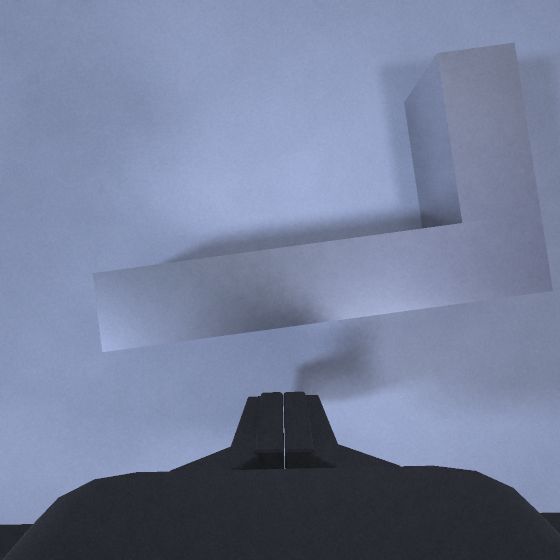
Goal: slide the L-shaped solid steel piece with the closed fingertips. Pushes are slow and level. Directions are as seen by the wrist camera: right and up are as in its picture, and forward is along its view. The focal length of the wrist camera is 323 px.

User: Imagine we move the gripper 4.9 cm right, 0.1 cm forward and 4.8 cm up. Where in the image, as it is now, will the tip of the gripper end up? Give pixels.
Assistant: (431, 265)

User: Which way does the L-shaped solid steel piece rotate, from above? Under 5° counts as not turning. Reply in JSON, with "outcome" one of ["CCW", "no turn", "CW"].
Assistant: {"outcome": "CCW"}
